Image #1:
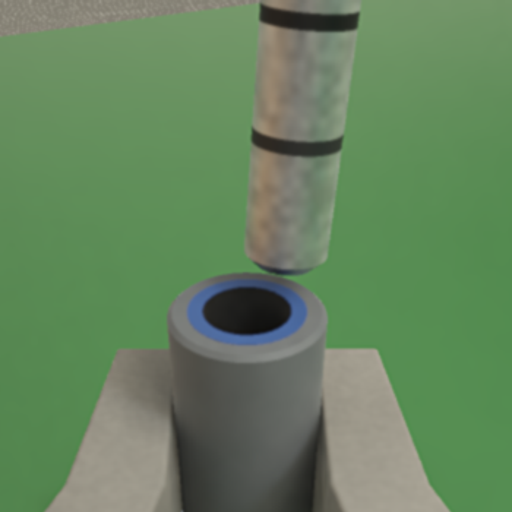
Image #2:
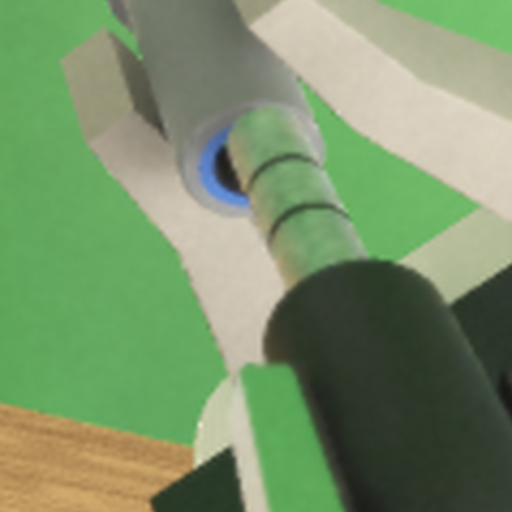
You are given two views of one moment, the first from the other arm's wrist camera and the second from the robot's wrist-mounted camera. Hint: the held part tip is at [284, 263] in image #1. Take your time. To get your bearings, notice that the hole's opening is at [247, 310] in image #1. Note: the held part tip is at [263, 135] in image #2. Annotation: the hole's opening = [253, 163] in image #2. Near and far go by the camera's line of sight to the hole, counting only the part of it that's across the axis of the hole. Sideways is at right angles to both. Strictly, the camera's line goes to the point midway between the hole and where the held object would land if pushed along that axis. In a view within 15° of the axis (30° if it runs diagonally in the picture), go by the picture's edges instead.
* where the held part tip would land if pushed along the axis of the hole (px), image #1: [283, 288]
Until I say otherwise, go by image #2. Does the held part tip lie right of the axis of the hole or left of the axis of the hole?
right
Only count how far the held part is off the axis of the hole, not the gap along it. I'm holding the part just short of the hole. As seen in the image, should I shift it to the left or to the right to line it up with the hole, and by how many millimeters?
To the left, 2 mm
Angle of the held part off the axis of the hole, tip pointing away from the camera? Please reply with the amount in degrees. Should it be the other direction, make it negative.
+7
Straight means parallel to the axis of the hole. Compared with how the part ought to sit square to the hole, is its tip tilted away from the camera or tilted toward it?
Away from the camera
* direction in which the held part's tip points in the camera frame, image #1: [-0.06, 0.80, 0.59]
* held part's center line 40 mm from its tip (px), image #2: [396, 424]
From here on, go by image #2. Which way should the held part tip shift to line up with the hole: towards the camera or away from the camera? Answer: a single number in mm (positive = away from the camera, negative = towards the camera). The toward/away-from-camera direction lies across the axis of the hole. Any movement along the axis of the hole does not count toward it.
+4
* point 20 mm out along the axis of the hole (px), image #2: [310, 315]
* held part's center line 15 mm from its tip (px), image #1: [305, 48]
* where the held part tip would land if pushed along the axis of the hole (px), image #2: [257, 121]
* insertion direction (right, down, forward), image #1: [0.00, 0.74, 0.67]
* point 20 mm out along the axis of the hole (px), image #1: [246, 18]
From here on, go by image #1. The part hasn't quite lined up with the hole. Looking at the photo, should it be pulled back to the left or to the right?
It should be pulled back to the left.
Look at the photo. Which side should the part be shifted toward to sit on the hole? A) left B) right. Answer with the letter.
A
